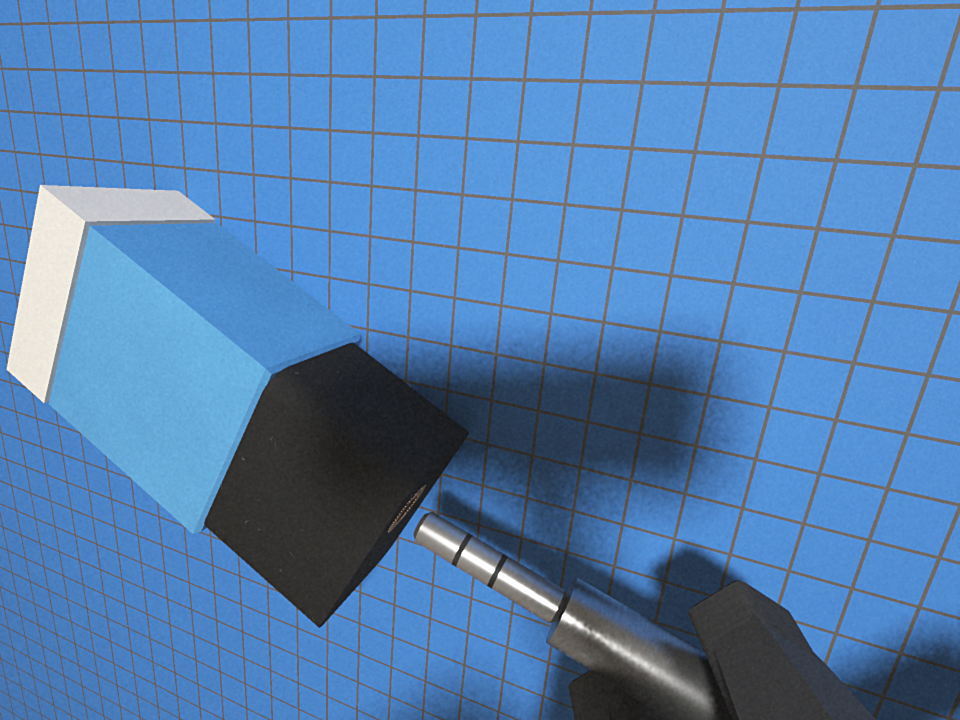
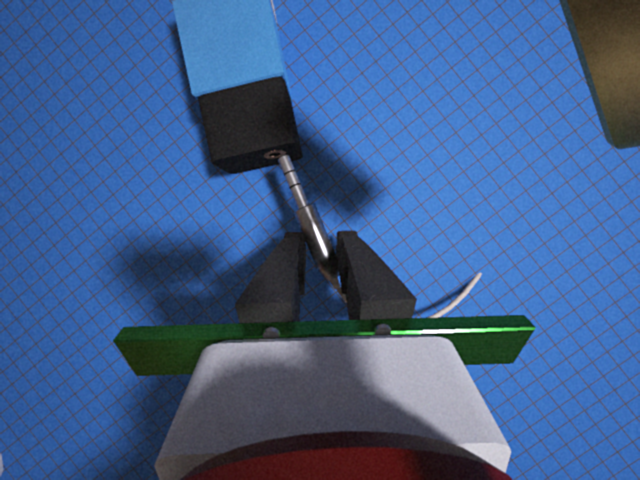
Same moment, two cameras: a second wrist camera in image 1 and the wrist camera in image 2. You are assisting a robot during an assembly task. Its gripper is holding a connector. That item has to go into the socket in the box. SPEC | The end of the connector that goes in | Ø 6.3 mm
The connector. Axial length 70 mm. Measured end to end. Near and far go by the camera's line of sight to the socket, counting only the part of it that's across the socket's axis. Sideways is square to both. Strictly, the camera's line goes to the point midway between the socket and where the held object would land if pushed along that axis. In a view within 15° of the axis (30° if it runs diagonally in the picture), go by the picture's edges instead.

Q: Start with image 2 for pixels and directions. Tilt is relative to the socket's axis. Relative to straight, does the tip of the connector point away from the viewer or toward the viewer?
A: away

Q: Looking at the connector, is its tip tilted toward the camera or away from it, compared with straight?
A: away

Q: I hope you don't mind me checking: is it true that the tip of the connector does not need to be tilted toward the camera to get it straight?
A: No

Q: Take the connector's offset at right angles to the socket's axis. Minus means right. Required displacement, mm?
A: 4.0 mm

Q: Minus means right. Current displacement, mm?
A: -4.0 mm

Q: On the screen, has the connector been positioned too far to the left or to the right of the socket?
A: It has been positioned too far to the right.

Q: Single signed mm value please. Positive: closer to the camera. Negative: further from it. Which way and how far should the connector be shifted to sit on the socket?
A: -7.7

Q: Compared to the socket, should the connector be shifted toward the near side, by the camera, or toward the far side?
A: Toward the far side, 7.7 mm.

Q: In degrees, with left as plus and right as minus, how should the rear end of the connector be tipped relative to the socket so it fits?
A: +11°

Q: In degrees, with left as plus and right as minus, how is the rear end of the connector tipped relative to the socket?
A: -11°

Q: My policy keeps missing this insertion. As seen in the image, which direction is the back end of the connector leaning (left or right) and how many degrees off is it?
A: Right, 11 degrees
